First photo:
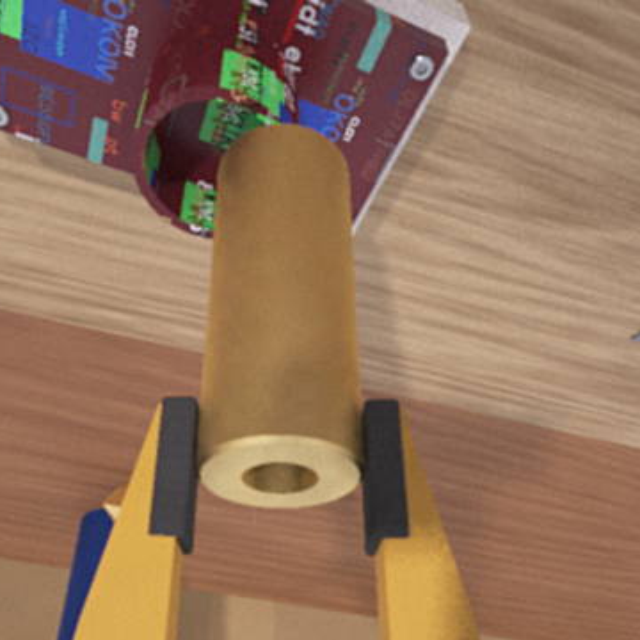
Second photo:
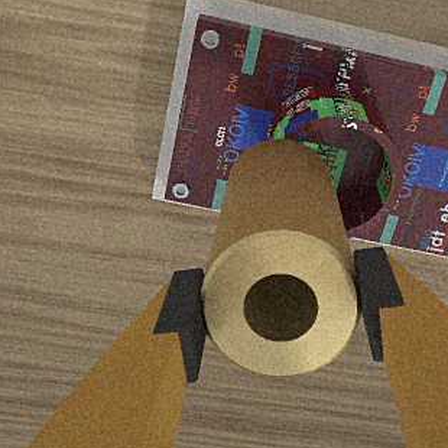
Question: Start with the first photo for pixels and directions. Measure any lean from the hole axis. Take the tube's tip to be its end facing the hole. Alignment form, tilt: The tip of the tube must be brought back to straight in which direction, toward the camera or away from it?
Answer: The tip must be brought back 7.9° away from the camera.
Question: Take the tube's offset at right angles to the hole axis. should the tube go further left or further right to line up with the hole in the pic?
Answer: further left
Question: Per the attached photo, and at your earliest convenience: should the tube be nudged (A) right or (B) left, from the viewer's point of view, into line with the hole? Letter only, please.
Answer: B
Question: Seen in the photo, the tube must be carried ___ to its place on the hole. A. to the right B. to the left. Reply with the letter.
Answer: B
